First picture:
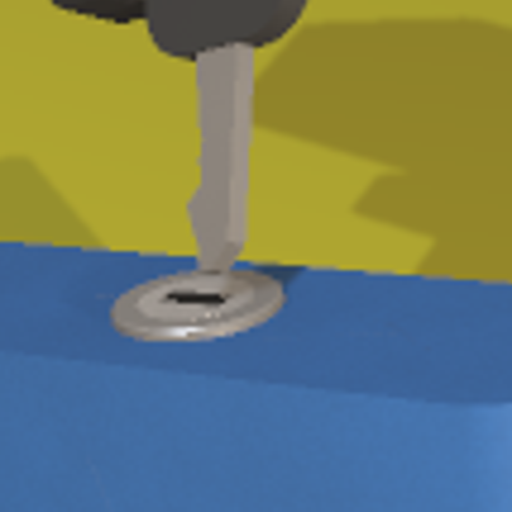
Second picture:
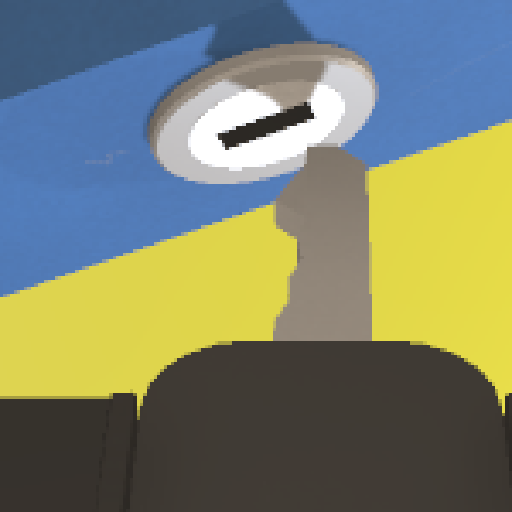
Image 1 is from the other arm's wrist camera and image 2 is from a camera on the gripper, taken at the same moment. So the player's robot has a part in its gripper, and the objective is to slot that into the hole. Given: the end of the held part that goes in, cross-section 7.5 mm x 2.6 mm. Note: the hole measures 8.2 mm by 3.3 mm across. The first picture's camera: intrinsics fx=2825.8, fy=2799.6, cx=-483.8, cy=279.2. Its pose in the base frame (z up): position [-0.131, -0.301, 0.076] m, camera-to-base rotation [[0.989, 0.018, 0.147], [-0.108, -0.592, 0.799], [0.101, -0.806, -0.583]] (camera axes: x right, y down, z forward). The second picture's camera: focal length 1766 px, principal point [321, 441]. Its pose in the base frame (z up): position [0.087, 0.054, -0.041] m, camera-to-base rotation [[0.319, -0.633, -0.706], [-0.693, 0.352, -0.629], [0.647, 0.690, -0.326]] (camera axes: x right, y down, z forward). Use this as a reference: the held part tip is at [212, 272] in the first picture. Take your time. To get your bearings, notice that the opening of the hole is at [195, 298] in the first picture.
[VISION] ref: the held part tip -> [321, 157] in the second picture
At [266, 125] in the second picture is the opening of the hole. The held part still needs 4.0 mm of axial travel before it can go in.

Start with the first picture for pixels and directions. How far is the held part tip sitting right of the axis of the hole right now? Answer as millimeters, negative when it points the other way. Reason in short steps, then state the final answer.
Tip at [212, 272], hole at [195, 298]
Gap along the axis ≈ 4.0 mm
Pushed straight in, it lands at [217, 304]
Its miss has a component of 21.0 px right
Scale that way ≈ 8.82 px/mm
Offset = 21.0 / 8.82 = 2.4 mm
Answer: 2.4
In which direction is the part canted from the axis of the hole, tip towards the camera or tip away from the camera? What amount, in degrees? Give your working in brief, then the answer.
If it were straight, the part would be seen about 70° from end-on
It's seen about 101° from end-on
Its back end leans 101 - 70 = 31° away from the camera, so its tip points towards the camera
Answer: 31° towards
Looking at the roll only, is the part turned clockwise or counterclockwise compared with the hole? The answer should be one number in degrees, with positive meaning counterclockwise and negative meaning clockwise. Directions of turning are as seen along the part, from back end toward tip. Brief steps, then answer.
Across its tip, its midline runs from [204, 270] to [221, 273]
Matched to the hole, that would run from [206, 270] to [219, 274]
So it's rolled about 16° clockwise
Answer: -16
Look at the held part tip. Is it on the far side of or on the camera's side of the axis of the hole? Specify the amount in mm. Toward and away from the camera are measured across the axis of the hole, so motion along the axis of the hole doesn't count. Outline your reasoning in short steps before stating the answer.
The first picture: tip at [212, 272], hole at [195, 298]
The second picture: tip at [321, 157], hole at [266, 125]
Let g be the gap along the axis, d the offset away from the first picture's camera, and s the offset to the right in the first picture
s ≈ 2.4 mm
In the first picture it looks 2.7 mm out along the axis: 0.94 g + 0.35 d = 2.7
In the second picture it looks 3.8 mm out along the axis: 0.88 g - 0.36 d - 0.31 s = 3.8
Solving: g = 4.0 mm, d = -2.9 mm
Answer: 2.9 mm to the camera's side
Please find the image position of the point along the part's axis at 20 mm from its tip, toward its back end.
[221, 105]
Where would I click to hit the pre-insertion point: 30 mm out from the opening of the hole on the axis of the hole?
[158, 56]
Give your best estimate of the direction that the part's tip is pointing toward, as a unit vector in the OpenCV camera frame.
[-0.09, 0.98, -0.16]
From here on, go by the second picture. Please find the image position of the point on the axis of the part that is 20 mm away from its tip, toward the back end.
[321, 303]
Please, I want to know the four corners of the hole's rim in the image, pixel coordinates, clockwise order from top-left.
[216, 133], [308, 101], [315, 118], [225, 150]
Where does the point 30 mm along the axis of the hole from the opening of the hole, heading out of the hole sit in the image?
[363, 449]
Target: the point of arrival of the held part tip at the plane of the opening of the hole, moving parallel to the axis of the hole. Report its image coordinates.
[308, 116]
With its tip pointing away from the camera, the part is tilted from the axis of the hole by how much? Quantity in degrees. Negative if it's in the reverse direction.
31
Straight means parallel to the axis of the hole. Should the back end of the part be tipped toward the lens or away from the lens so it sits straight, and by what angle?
Away from the lens, 31°
